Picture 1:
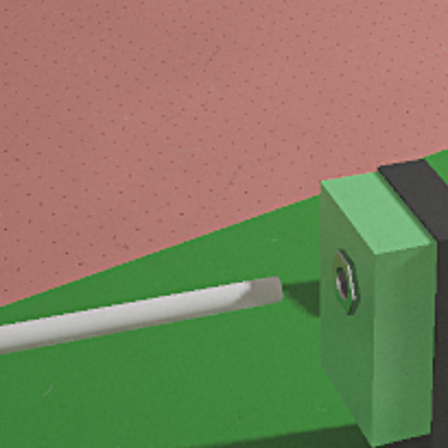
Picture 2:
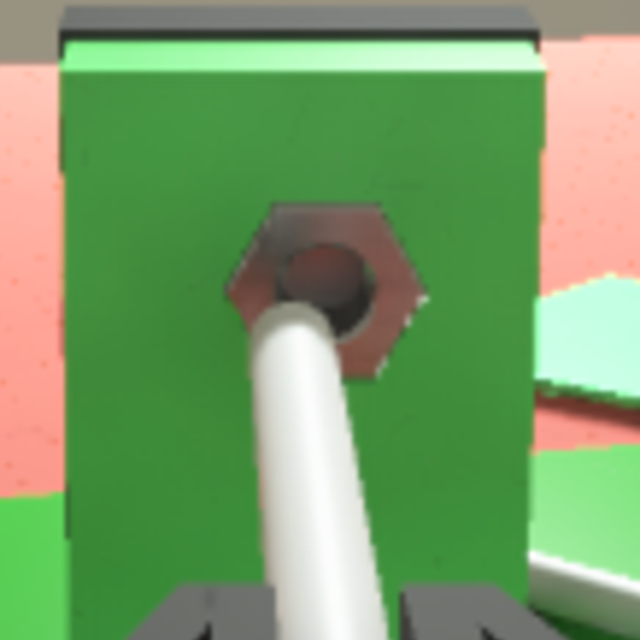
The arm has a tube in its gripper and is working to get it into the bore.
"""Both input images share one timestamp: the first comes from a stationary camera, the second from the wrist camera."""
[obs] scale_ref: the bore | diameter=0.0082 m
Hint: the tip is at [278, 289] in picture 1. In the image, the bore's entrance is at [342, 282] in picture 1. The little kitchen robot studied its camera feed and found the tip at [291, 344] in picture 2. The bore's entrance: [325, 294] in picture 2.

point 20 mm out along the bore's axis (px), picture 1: [269, 297]
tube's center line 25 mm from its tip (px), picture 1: [185, 306]
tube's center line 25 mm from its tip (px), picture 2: [300, 422]
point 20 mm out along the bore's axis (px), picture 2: [333, 352]
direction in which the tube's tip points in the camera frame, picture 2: [0.00, -0.33, 0.95]
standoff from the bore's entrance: 16.6 mm
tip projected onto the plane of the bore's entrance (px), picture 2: [287, 296]
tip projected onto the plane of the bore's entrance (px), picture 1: [337, 277]
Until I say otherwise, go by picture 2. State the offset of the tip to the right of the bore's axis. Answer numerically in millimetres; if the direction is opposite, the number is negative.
-3.3
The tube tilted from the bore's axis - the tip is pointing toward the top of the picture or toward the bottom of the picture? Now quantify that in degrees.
1.1° down
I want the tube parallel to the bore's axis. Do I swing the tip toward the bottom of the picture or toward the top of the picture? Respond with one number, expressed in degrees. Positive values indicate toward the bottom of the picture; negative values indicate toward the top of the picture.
-1.1
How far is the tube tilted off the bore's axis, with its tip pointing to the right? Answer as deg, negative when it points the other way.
-0.5
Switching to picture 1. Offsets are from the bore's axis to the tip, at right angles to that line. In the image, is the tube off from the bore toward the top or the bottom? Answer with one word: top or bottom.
top
